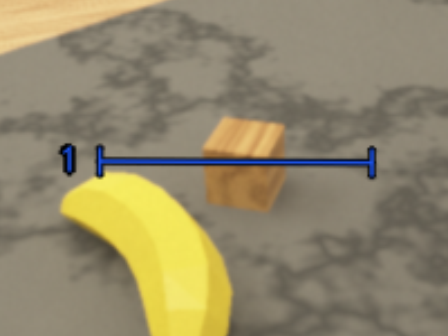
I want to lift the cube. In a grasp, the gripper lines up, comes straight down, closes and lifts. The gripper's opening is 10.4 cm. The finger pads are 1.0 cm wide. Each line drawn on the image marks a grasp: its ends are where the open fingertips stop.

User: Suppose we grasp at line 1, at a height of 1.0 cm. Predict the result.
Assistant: It's held firmly, and lifts cleanly.
